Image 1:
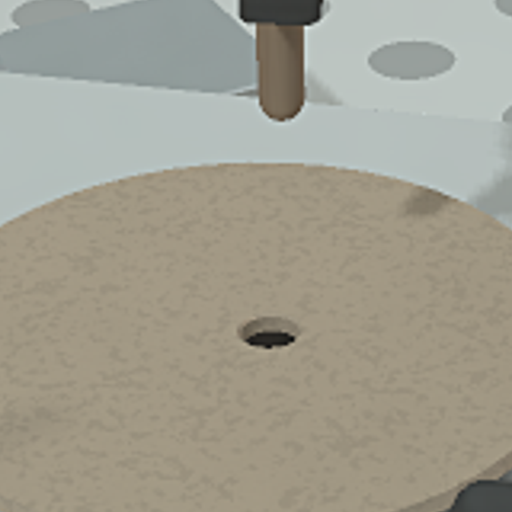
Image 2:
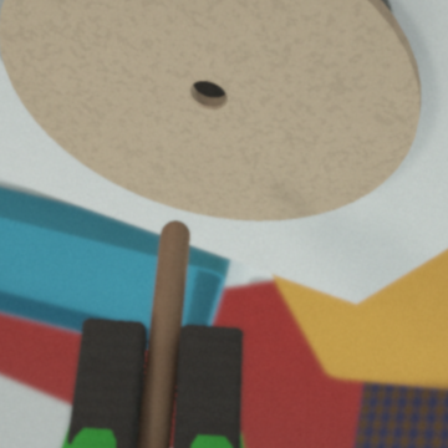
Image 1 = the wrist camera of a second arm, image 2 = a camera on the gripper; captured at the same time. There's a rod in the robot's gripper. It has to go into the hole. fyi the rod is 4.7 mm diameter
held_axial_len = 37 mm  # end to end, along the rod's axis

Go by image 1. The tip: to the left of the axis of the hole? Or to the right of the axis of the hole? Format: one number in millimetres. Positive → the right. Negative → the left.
2.2

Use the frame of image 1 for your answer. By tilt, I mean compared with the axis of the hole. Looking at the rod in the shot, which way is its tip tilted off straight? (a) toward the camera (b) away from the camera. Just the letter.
b

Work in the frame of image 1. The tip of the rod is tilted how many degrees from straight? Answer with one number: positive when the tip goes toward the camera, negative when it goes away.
-8.6°

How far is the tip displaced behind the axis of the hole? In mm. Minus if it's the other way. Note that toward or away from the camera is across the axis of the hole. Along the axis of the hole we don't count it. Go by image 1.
-1.2

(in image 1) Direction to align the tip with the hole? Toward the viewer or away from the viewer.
Away

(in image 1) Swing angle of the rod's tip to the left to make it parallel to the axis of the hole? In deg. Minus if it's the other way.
0.0
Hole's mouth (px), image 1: (269, 329)
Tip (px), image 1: (282, 116)
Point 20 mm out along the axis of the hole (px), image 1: (263, 169)
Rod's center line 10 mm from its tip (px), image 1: (279, 33)
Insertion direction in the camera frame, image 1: [0.08, 0.80, 0.59]
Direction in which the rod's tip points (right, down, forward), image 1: [0.09, 0.70, 0.70]
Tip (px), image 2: (176, 222)
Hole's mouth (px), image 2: (207, 95)
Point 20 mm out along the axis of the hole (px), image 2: (180, 192)
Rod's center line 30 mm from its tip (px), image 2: (157, 410)
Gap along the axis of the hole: 26.8 mm
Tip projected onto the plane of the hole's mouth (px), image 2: (214, 88)
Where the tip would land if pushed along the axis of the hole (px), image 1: (289, 334)
